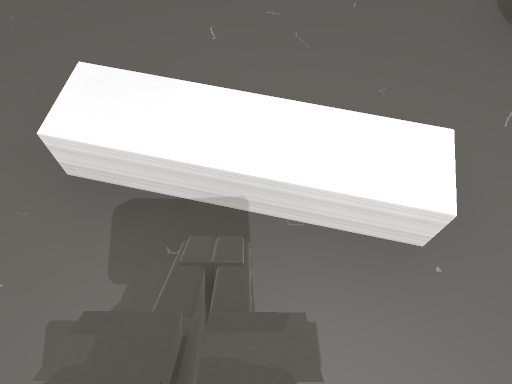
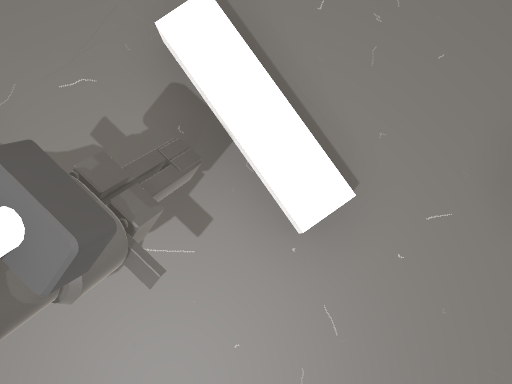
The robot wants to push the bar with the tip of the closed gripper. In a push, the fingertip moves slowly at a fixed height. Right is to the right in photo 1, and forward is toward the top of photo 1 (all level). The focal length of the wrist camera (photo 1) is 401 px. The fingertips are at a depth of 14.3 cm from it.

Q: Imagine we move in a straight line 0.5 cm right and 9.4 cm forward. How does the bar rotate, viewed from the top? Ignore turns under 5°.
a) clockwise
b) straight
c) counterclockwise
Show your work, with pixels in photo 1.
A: The push goes from (216, 264) to (235, 70).
In photo 1, it goes mostly up.
The center of mass is at (249, 153). Projected to the push's height, it's at (249, 141).
The push's line passes left of the center of mass.
Pushing up, left of the center of mass, turns it clockwise.
Answer: a
